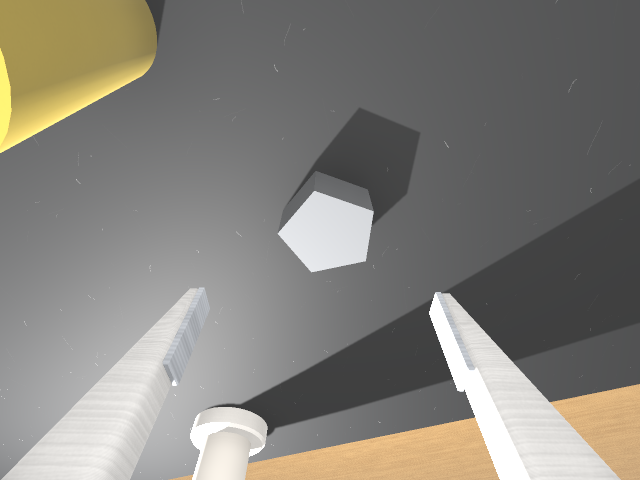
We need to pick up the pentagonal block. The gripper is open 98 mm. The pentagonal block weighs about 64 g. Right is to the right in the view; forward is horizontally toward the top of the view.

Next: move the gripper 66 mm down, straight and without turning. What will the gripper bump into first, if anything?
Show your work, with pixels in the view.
Path of the gripper's tip: (319, 300) to (321, 222)
Height above the table: 92 mm to 26 mm
Nothing is in the way.
Answer: Nothing

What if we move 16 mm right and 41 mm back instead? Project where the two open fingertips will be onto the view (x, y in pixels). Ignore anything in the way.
(254, 356) and (446, 360)

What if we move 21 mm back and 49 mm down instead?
(240, 265) and (401, 268)
